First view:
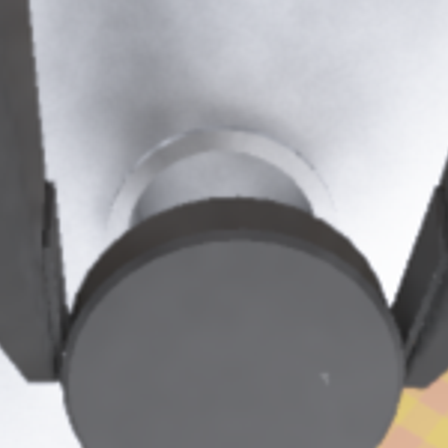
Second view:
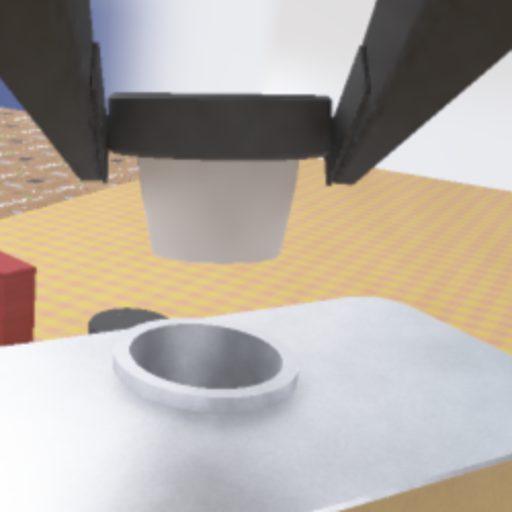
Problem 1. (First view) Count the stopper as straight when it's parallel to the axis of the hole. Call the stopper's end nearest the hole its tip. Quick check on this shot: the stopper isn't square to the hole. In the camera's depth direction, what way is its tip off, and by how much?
Toward the camera, 8°

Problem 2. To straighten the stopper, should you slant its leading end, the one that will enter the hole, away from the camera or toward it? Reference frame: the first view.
away

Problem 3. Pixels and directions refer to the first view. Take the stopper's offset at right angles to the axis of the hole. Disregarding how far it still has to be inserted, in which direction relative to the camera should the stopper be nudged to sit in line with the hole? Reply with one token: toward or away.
away

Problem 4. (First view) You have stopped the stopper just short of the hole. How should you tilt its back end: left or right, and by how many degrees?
Left, 3°
